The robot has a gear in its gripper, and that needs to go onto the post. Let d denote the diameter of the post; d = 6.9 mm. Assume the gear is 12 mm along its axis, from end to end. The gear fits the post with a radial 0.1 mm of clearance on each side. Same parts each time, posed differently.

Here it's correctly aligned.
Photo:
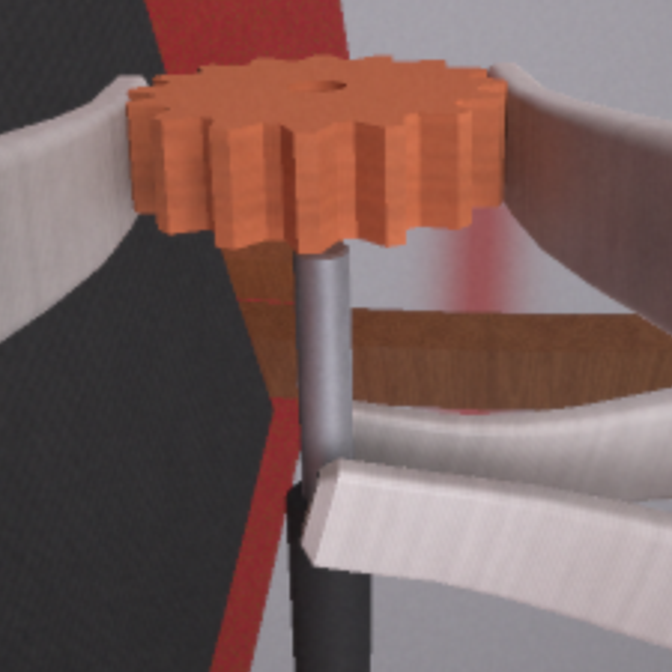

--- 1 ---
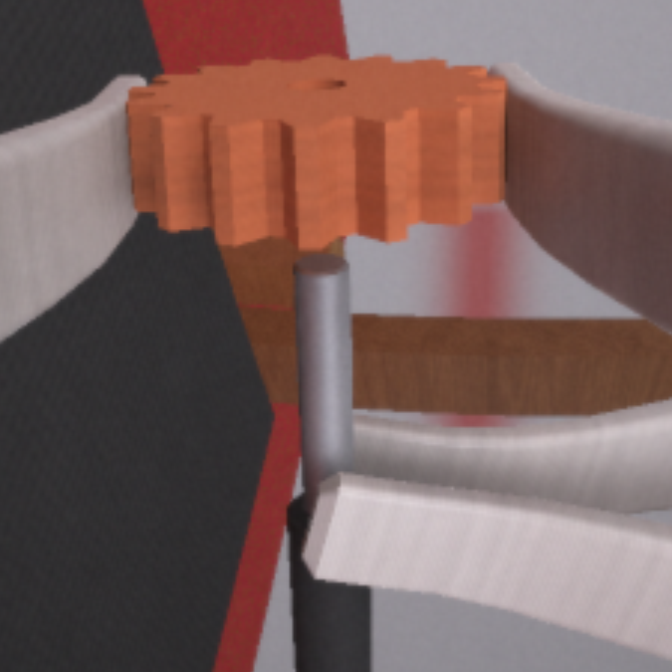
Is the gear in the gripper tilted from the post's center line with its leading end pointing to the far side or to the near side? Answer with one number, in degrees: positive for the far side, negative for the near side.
-0.4
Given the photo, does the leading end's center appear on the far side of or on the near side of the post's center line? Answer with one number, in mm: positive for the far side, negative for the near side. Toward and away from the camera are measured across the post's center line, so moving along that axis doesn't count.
0.0
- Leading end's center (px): x=319, y=185
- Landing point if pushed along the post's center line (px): x=322, y=262

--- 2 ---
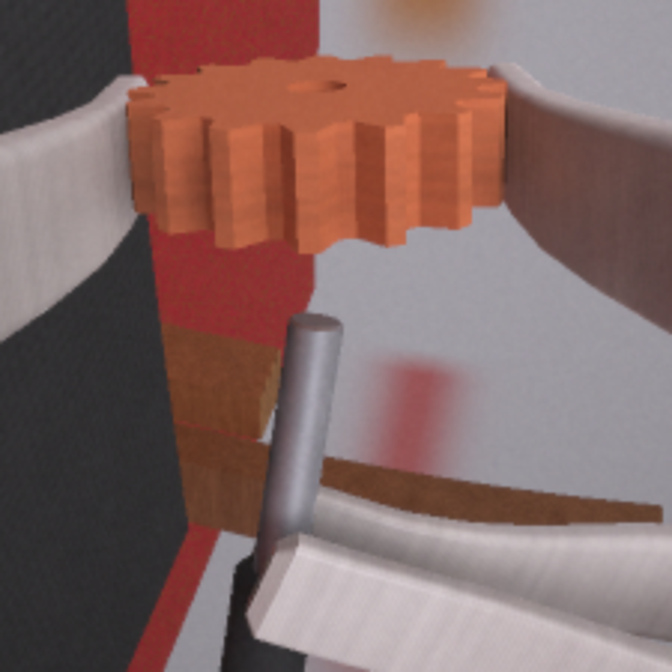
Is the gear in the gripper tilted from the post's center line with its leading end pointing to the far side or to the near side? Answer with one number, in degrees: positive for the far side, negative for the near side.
8.8
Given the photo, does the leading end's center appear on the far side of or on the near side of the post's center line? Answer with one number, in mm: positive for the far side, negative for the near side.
-1.1
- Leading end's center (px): x=319, y=187
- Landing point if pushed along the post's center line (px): x=300, y=320

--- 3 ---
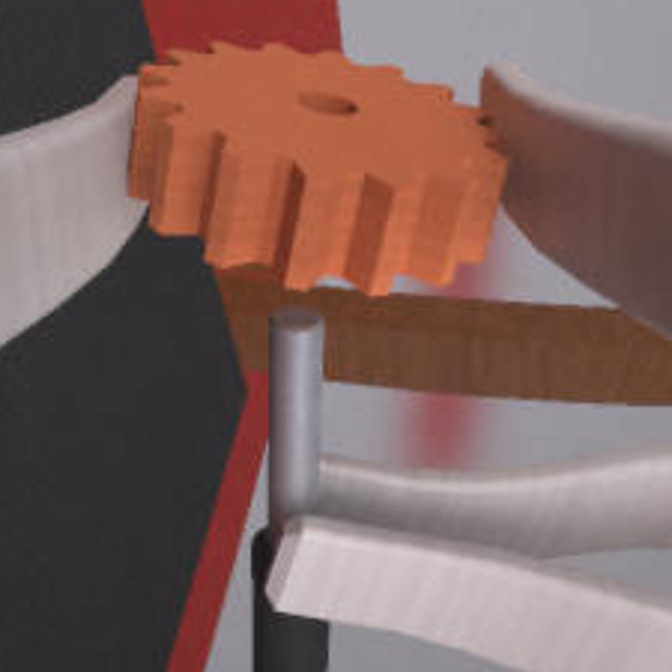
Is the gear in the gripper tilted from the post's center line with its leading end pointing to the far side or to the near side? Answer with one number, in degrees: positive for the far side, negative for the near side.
5.6
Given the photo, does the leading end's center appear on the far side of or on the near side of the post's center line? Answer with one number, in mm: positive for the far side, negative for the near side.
0.3
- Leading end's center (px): x=308, y=198
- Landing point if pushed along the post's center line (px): x=306, y=316

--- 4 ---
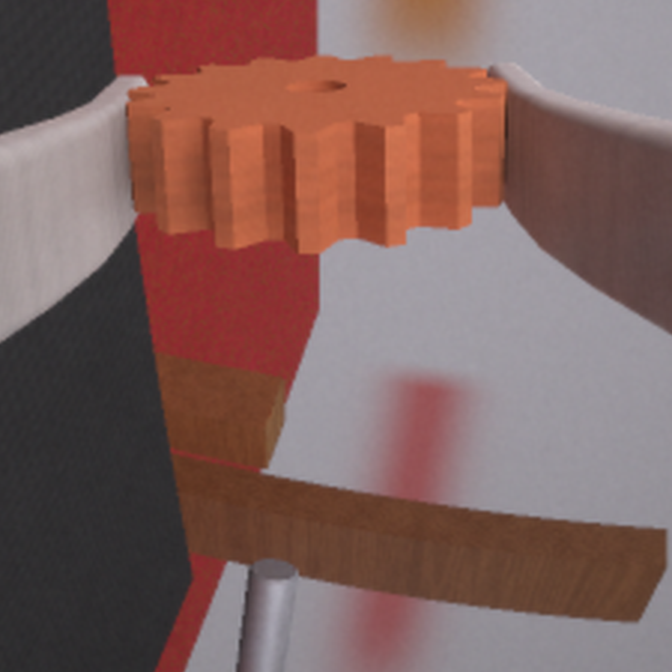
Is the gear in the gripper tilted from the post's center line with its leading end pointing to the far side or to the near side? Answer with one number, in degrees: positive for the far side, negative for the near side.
9.6
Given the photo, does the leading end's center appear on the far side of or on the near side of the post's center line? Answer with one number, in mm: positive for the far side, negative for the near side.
-5.5
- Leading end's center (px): x=319, y=187
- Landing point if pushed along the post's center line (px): x=268, y=589
